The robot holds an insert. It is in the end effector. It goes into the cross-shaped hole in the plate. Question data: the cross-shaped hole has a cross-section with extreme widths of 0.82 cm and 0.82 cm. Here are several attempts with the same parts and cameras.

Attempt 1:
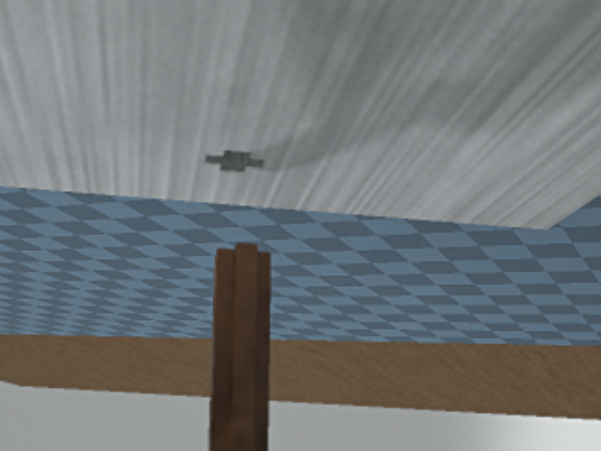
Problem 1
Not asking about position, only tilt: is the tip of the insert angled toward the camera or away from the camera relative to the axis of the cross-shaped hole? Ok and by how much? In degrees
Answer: away, 8°

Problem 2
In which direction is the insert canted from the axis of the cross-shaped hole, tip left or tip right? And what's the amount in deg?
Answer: left, 1°

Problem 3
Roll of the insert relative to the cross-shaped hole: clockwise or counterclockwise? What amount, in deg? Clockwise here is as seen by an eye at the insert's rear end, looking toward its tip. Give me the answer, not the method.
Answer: clockwise, 2°

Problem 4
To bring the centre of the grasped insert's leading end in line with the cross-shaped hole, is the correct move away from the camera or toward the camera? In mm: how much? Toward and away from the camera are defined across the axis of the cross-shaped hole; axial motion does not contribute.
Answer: toward, 2.4 mm
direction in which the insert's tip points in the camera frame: [0.02, -0.95, 0.30]
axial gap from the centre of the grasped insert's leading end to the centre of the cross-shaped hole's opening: 12.3 mm

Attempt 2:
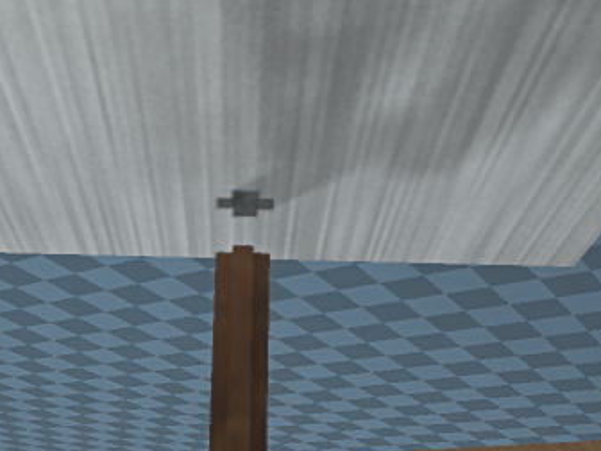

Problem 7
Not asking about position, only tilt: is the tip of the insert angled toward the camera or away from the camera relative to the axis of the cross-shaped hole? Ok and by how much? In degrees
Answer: 0°

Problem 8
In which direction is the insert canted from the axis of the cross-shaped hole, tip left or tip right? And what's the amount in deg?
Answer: 0°

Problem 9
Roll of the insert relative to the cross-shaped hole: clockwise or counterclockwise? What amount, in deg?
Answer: 0°

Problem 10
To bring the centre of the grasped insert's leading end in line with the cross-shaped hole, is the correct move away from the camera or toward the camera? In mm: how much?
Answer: away, 0.2 mm
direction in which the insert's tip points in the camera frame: [0.02, -0.95, 0.33]
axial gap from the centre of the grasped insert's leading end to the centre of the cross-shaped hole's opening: 8.1 mm

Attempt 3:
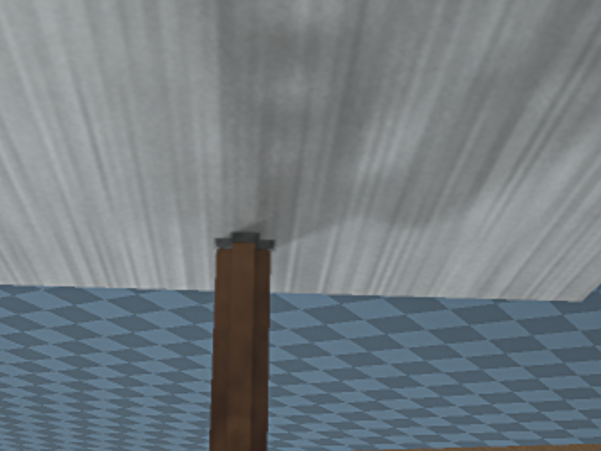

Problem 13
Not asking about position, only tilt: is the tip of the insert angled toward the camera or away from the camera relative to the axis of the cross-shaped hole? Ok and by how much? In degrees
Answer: 0°

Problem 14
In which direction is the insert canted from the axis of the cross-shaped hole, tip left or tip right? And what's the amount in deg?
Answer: 0°

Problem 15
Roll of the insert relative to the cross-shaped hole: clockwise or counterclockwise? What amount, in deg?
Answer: 0°

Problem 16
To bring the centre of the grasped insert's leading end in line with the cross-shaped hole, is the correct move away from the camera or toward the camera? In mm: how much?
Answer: 0.0 mm
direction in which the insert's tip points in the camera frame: [0.02, -0.96, 0.29]
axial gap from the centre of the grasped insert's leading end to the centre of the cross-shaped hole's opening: 1.1 mm

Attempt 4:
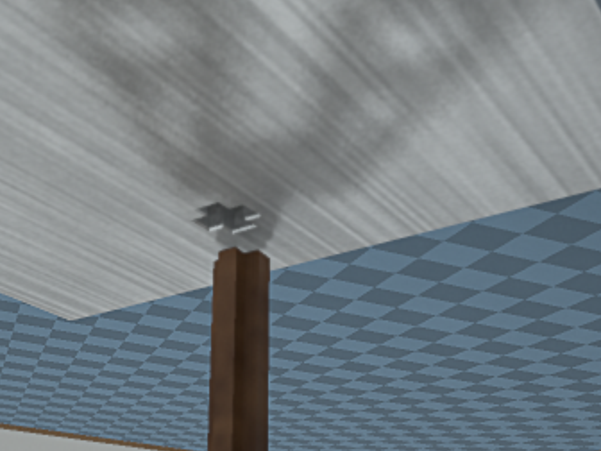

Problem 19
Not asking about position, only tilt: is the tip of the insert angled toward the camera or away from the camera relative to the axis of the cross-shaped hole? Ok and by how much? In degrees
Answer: away, 2°

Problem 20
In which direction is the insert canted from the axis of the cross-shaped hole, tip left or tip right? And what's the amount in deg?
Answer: 0°

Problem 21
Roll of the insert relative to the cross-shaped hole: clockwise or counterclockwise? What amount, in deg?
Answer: clockwise, 4°

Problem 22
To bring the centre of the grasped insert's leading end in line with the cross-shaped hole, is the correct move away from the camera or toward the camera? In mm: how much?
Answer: toward, 8.0 mm
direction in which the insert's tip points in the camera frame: [0.02, -0.94, 0.34]
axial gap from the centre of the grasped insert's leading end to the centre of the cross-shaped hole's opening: 2.2 mm

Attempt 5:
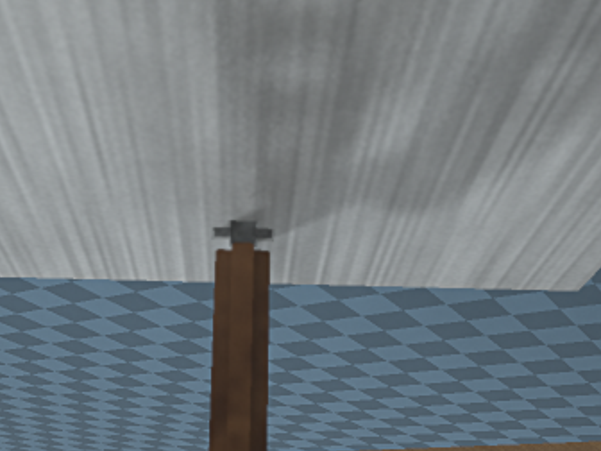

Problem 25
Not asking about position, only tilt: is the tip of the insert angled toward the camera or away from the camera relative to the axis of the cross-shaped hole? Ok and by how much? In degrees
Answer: 0°

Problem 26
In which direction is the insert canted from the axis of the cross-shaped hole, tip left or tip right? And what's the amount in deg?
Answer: 0°

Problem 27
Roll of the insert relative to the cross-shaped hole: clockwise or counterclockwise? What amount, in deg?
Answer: 0°

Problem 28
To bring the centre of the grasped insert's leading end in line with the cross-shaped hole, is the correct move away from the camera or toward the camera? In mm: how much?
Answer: 0.0 mm
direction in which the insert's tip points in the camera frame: [0.02, -0.95, 0.30]
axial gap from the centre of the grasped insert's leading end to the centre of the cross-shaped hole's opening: 2.8 mm

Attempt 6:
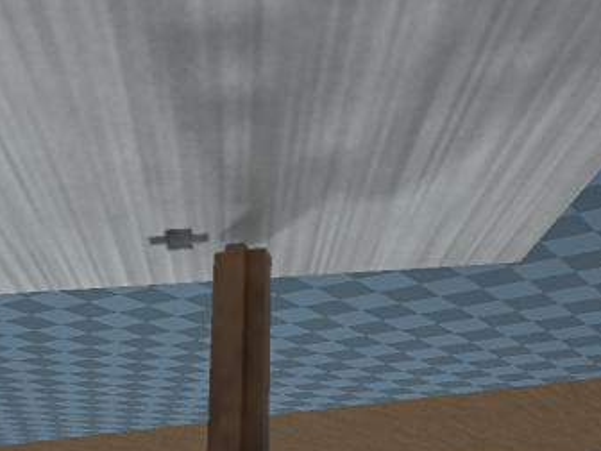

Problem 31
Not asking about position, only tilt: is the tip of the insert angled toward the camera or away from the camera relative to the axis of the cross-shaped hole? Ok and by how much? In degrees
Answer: away, 3°

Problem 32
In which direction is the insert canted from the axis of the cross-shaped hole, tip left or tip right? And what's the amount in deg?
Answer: right, 5°

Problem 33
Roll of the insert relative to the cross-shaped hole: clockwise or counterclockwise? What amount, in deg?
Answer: counterclockwise, 18°

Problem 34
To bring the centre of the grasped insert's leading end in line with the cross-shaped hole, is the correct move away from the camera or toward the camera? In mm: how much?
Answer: toward, 0.3 mm
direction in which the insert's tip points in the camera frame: [0.02, -0.95, 0.30]
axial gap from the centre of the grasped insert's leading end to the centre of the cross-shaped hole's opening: 2.2 mm

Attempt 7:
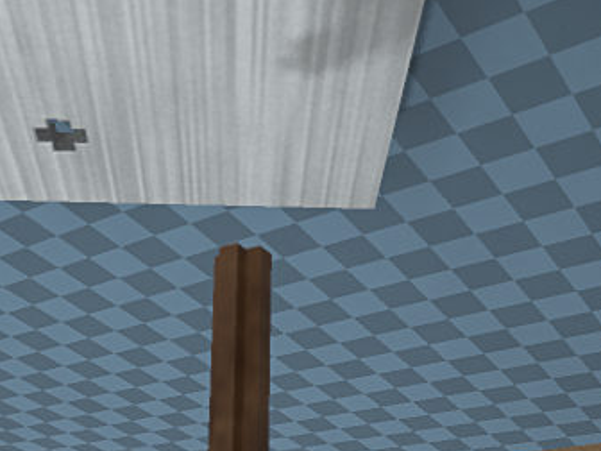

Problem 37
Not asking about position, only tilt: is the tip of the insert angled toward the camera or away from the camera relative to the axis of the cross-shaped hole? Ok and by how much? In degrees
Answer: toward, 8°

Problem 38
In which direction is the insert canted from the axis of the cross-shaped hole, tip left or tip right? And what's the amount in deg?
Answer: left, 1°

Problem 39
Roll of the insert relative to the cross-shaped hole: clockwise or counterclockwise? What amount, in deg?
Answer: counterclockwise, 32°

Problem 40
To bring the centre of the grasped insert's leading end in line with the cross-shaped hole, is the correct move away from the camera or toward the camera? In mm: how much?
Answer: away, 14.5 mm
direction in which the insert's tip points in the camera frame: [0.02, -0.95, 0.30]
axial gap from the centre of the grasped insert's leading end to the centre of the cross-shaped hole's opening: 28.1 mm

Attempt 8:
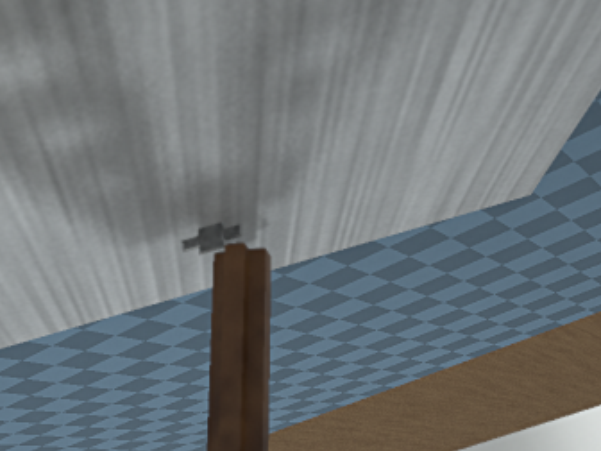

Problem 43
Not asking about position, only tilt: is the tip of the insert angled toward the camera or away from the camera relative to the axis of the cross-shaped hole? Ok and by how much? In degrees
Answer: away, 3°

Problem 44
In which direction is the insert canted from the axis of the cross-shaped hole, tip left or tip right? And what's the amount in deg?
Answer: right, 19°

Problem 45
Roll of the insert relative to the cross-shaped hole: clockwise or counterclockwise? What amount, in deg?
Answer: counterclockwise, 17°

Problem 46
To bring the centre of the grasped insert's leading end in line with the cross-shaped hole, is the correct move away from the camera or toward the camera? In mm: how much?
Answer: toward, 2.6 mm
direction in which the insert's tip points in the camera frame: [0.02, -0.95, 0.30]
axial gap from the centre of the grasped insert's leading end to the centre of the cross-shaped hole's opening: 2.4 mm
